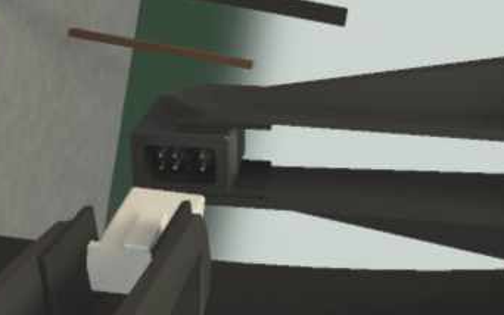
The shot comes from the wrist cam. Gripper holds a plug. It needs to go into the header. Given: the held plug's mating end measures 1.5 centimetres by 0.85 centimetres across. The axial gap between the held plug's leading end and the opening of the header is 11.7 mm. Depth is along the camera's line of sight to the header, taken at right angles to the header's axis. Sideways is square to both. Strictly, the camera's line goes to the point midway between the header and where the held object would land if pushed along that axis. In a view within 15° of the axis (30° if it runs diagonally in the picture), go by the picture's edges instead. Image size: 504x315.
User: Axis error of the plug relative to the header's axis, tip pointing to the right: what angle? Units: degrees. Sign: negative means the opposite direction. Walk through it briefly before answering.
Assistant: Tip at [167, 208]
20 mm back along its center line: [141, 260]
If it were straight, that would be at [140, 259]
The difference has a component of 0.3 px to the right
At about 5.55 px/mm, that's 0.3 / 5.55 = 0.1 mm
Its tail end leans asin(0.1 / 20) = 0° that way
Answer: 0
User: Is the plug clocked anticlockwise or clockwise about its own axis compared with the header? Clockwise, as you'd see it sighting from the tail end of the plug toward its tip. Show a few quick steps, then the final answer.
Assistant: Across its tip, its midline runs from [130, 204] to [203, 213]
Matched to the header, that would run from [130, 207] to [203, 210]
So it's rolled about 6° clockwise
Answer: Clockwise
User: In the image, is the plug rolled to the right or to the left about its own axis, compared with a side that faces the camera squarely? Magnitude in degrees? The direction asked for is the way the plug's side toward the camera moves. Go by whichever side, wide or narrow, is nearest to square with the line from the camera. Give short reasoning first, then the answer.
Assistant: Across its tip, its midline runs from [130, 204] to [203, 213]
Square to the camera, that would run from [132, 193] to [200, 223]
So it's rolled about 20° to the left
Answer: 20° left
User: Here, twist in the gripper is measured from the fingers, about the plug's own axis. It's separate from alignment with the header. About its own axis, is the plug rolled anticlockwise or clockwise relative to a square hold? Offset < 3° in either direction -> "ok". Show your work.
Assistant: Across its tip, its midline runs from [130, 204] to [203, 213]
Square in the fingers, that would run from [130, 210] to [203, 206]
So it's rolled about 12° clockwise
Answer: Clockwise
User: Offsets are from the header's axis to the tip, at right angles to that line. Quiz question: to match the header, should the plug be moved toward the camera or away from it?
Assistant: Toward it
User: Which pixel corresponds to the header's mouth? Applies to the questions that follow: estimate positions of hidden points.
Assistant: [180, 164]
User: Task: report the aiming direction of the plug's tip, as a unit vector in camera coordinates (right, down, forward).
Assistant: [-0.06, -0.36, 0.93]
